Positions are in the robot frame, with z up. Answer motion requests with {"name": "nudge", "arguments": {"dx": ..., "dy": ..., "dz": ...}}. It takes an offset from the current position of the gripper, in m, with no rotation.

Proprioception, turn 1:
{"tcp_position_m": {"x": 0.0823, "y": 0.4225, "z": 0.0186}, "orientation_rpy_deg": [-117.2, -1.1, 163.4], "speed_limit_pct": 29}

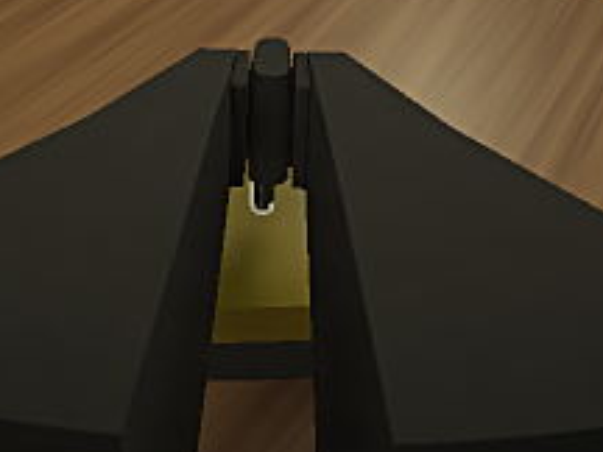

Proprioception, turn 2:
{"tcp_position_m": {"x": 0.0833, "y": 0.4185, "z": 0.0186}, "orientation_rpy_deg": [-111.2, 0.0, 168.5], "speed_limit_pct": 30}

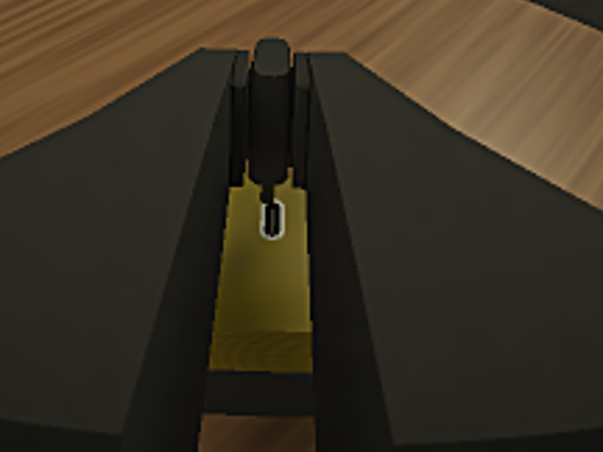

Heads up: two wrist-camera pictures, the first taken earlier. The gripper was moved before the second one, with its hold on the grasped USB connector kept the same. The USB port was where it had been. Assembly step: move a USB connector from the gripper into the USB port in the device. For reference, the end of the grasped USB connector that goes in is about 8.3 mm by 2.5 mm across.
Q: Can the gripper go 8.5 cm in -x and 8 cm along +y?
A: {"name": "nudge", "arguments": {"dx": -0.0850, "dy": 0.0800, "dz": 0.0000}}
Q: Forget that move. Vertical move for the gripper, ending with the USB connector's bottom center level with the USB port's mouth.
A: {"name": "nudge", "arguments": {"dx": 0.0000, "dy": 0.0000, "dz": -0.0083}}
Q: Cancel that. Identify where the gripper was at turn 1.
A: {"x": 0.0823, "y": 0.4225, "z": 0.0186}
